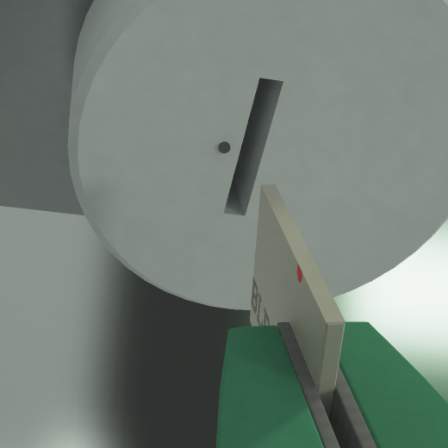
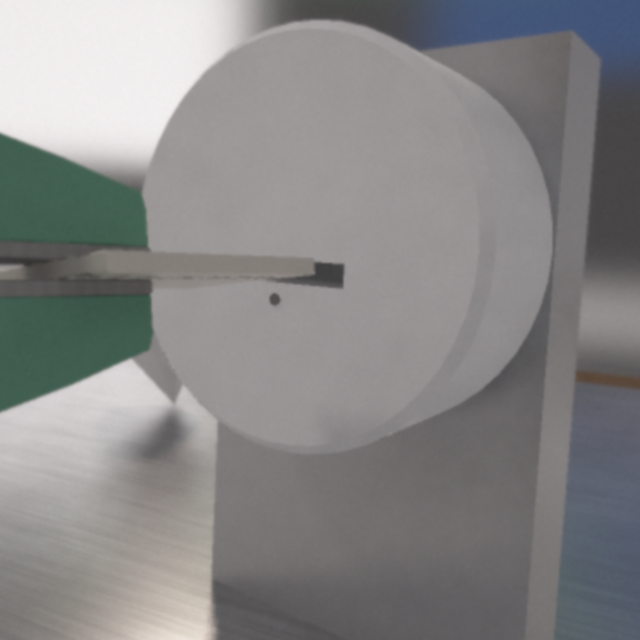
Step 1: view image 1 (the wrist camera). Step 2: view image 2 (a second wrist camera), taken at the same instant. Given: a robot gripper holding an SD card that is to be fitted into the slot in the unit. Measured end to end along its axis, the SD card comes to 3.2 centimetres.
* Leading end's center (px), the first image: (261, 254)
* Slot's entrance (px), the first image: (251, 150)
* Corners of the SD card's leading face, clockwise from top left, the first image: (260, 184), (275, 183), (262, 318), (249, 319)
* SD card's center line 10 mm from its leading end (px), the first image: (277, 293)
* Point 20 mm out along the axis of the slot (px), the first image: (275, 217)
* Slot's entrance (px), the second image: (276, 270)
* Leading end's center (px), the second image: (246, 274)
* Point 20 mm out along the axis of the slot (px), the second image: (193, 272)
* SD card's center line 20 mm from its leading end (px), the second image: (129, 273)
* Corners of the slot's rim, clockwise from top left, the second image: (218, 254), (344, 263), (343, 289), (217, 276)
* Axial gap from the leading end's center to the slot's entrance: 18.1 mm
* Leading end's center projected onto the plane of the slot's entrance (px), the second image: (317, 272)
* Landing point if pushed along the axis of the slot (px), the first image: (242, 191)

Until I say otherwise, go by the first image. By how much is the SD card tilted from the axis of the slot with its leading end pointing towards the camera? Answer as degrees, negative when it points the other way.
-3

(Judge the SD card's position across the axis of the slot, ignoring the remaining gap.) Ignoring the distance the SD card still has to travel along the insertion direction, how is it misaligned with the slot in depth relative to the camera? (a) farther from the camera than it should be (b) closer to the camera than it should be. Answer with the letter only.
a

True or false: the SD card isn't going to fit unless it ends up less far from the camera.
True

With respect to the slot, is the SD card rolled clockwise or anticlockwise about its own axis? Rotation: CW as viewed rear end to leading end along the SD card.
Anticlockwise

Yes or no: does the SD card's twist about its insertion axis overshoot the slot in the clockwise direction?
No

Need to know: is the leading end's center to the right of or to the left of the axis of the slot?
Left

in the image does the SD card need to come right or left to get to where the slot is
right

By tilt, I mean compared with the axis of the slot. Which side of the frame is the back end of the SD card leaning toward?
Right

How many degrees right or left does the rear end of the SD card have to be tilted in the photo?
3° left.
